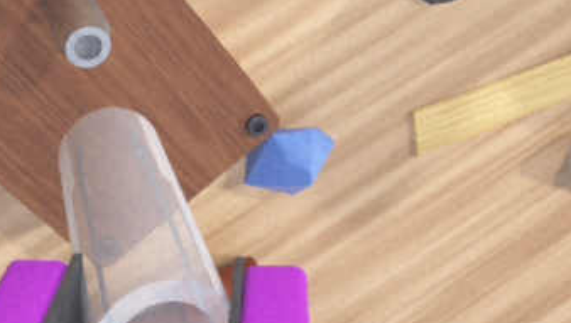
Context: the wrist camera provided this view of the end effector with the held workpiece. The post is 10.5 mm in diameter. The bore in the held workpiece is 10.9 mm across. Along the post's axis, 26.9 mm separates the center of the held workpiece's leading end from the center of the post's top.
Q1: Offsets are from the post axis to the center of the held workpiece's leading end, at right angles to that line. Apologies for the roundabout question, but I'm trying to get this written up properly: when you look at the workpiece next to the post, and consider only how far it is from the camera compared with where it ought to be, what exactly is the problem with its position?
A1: It's too far from the camera
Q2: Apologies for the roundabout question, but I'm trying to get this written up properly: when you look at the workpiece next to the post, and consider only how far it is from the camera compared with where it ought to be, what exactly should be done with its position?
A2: Move it closer to the camera
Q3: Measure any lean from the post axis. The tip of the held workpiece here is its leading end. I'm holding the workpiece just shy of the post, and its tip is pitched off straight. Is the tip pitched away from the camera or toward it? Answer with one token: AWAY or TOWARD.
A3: AWAY
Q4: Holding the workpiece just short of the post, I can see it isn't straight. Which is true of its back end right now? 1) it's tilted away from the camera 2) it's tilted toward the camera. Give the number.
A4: 2
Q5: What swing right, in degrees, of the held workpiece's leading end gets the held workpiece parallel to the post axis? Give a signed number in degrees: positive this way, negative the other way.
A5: -2
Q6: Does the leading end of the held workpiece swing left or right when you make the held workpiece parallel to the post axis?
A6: Left
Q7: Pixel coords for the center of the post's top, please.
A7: (88, 47)
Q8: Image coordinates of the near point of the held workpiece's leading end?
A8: (91, 111)
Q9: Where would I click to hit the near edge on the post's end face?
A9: (80, 28)
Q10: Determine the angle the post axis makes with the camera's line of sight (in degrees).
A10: 27°
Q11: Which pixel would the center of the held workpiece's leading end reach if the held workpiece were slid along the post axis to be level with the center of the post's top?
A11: (79, 77)
